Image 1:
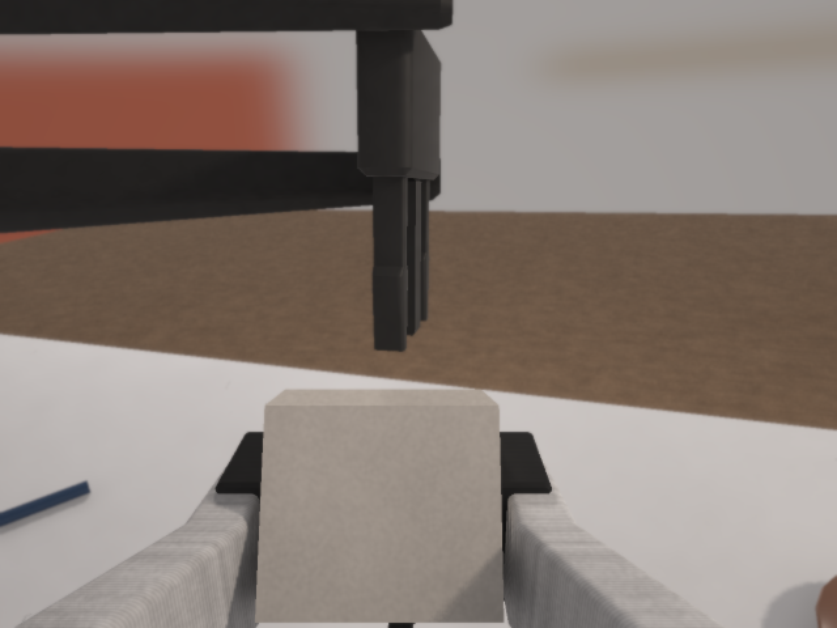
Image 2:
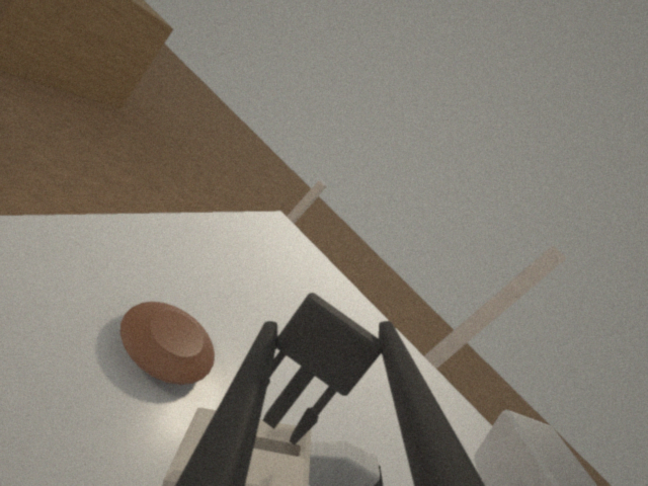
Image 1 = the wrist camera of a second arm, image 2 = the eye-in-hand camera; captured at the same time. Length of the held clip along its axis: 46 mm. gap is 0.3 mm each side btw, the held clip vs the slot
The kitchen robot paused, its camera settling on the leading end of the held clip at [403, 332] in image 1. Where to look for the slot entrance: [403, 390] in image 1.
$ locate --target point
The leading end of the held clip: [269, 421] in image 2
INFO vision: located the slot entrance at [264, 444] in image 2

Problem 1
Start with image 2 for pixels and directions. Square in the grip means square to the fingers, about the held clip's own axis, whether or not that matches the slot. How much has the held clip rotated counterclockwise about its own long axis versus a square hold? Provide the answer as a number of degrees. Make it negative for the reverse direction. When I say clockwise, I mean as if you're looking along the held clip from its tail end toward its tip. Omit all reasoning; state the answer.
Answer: -10

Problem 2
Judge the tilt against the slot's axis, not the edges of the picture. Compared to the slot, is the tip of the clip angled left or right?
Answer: Left.

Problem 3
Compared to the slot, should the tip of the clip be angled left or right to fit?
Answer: Right.

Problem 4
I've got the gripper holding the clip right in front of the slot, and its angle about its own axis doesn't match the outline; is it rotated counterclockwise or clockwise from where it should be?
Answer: It's rotated 10° clockwise from where it should be.

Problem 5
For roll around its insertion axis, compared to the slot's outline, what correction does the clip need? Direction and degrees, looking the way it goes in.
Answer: Counterclockwise 10°

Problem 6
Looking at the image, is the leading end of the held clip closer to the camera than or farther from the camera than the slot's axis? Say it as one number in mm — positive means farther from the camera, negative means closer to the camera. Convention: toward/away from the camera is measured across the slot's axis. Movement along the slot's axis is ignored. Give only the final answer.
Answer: 0

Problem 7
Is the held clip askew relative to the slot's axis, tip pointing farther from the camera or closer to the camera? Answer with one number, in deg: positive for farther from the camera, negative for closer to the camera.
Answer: -1

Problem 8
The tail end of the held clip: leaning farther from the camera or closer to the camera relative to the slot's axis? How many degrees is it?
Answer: farther, 1 deg
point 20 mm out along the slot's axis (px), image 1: [403, 270]
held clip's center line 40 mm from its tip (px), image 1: [404, 77]
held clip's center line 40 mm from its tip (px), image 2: [336, 333]
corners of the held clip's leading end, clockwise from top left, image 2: [245, 398], [297, 436], [294, 445], [240, 406]
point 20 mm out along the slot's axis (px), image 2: [275, 395]
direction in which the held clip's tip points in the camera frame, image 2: [-0.56, 0.80, 0.22]
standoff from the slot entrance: 9 mm
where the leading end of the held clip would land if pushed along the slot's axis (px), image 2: [264, 443]
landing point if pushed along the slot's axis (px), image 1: [403, 390]
